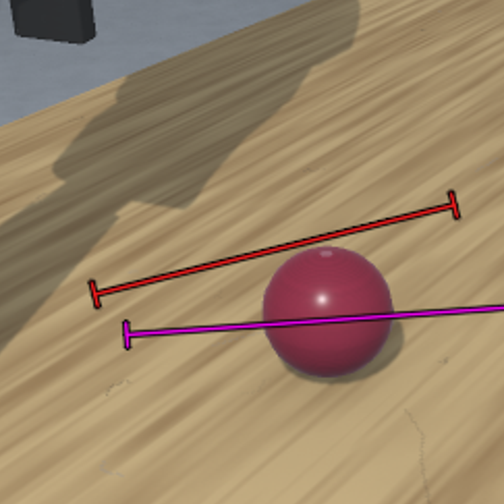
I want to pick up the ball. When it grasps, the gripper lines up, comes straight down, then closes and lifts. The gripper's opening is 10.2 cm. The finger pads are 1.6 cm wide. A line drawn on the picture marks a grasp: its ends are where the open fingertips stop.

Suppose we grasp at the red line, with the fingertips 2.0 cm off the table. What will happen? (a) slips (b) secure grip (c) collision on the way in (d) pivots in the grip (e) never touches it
e
